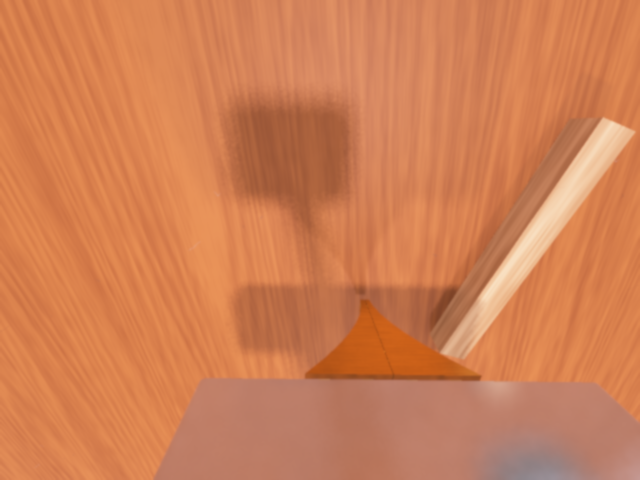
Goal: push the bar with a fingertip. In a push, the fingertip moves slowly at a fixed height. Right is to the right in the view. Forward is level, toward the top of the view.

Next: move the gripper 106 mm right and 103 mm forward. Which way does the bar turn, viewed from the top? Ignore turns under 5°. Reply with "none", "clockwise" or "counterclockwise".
clockwise

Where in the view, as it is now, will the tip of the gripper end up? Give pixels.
[629, 105]

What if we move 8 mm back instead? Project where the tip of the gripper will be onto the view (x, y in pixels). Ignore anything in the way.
[363, 314]

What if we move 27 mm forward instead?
[367, 262]
